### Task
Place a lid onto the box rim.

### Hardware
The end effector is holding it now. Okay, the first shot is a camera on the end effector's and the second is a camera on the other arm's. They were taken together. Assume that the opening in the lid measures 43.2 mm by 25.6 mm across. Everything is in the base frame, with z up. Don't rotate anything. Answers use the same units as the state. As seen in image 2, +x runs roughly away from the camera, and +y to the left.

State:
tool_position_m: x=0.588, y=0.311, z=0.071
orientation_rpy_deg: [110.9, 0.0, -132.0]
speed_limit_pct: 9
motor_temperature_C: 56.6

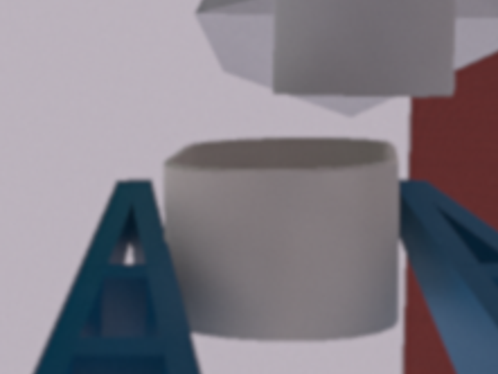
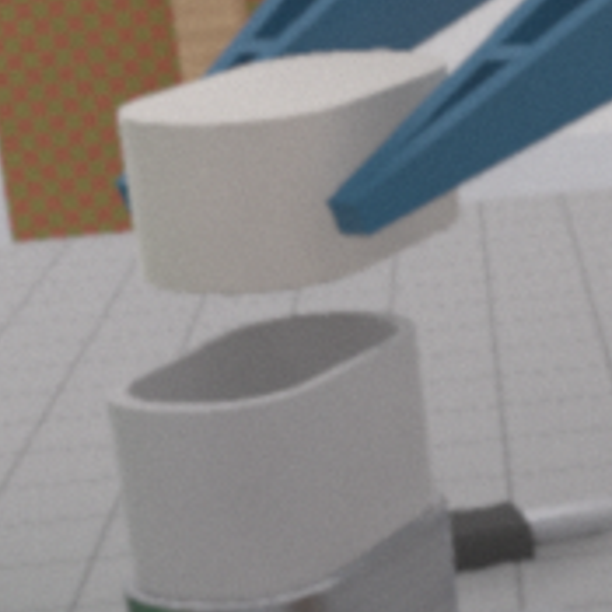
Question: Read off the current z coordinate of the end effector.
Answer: 0.071 m
